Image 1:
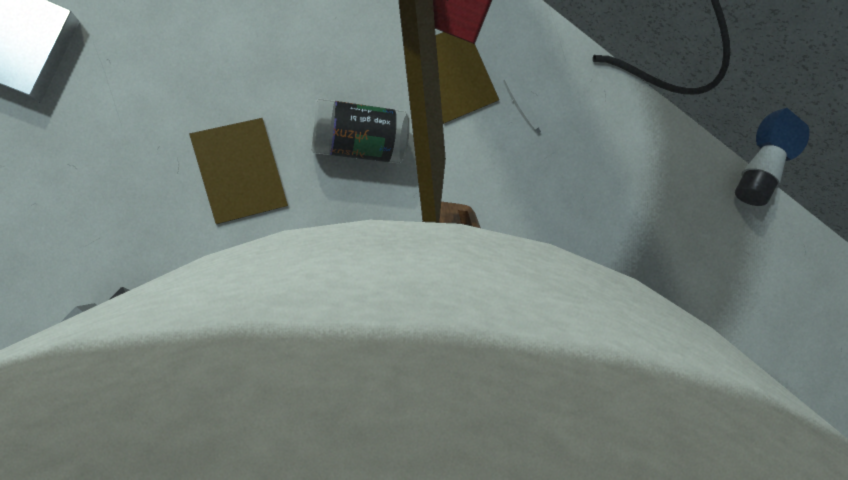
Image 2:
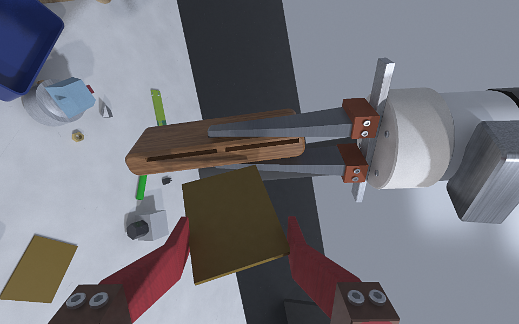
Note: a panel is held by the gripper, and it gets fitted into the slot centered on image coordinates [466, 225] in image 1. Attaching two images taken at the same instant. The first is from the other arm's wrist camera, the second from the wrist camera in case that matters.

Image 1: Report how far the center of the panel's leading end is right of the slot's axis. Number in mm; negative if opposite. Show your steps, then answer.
Leading end at (436, 192), slot at (466, 225)
Gap along the axis ≈ 14.5 mm
Pushed straight in, it lands at (430, 241)
Its miss has a component of 33.8 px left
Scale that way ≈ 3.11 px/mm
Offset = 33.8 / 3.11 = 10.9 mm
Answer: -10.9
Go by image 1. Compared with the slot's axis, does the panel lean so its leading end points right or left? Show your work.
Leading end at (436, 192)
50 mm back along its center line: (419, 7)
If it were straight, that would be at (460, 9)
The difference has a component of 37.1 px left
At about 3.86 px/mm, that's 37.1 / 3.86 = 9.6 mm
Its rear end leans asin(9.6 / 50) = 11° that way, so its leading end points right
Answer: Right
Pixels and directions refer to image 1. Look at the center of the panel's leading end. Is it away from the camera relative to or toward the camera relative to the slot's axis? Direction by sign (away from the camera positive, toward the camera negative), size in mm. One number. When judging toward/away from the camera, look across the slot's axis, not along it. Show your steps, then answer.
Image 1: leading end at (436, 192), slot at (466, 225)
Image 2: leading end at (219, 175), slot at (181, 155)
Let g be the gap along the axis, d the offset away from image 1's camera, and s the offset to the right in image 1
s ≈ -10.9 mm
In image 1 it looks 8.2 mm out along the axis: 0.98 g + 0.2 d + 0.01 s = 8.2
In image 2 it looks 31.0 mm across the axis (right is positive): -0.85 d - 0.53 s = 31.0
Solving: g = 14.5 mm, d = -29.7 mm
Answer: -29.7
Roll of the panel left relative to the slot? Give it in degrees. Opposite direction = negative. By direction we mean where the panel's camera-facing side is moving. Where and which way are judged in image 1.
3
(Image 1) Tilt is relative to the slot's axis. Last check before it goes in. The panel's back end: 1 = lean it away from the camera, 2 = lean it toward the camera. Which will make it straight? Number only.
1
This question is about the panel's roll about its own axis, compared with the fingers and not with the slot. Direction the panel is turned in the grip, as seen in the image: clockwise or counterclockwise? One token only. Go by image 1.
counterclockwise
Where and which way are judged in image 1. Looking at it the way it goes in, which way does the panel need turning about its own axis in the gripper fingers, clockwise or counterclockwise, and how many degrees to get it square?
4° clockwise
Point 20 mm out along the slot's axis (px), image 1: (475, 168)
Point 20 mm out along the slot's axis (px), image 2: (174, 171)
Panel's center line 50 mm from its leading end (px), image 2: (235, 234)
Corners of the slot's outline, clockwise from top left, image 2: (144, 157), (216, 148), (217, 153), (146, 161)
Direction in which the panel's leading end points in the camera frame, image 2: [-0.30, -0.68, 0.67]
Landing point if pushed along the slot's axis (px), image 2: (221, 163)
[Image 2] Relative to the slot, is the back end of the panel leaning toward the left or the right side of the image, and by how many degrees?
Toward the right side, 18 degrees
